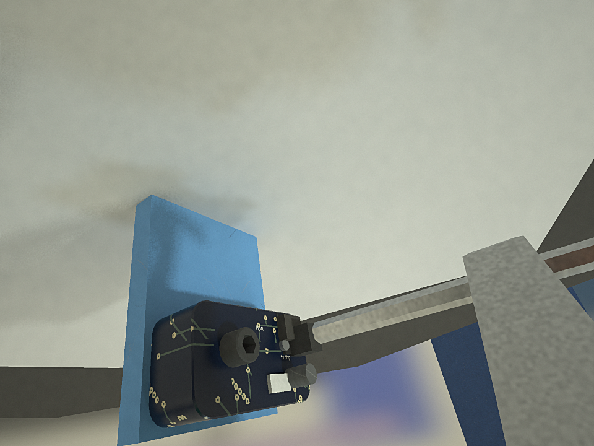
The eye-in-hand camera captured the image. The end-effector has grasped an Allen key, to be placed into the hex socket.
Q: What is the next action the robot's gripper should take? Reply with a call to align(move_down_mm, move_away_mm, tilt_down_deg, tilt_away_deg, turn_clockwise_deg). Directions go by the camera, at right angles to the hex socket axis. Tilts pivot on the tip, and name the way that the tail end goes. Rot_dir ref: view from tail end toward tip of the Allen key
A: align(-2.1, 5.8, -1, -3, -19)
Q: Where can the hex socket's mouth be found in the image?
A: (249, 344)
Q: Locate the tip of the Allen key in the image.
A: (316, 333)
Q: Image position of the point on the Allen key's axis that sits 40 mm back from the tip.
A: (528, 272)
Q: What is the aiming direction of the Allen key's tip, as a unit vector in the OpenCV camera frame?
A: [-0.83, 0.38, 0.41]
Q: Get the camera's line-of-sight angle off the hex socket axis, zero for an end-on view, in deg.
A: 49°
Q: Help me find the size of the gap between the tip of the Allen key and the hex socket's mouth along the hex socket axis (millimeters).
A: 23.8 mm
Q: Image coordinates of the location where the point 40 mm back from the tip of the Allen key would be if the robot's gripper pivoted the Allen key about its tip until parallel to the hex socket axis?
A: (528, 269)
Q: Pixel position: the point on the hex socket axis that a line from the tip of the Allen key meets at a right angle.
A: (325, 319)
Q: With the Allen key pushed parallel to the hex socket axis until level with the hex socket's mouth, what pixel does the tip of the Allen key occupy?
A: (235, 357)
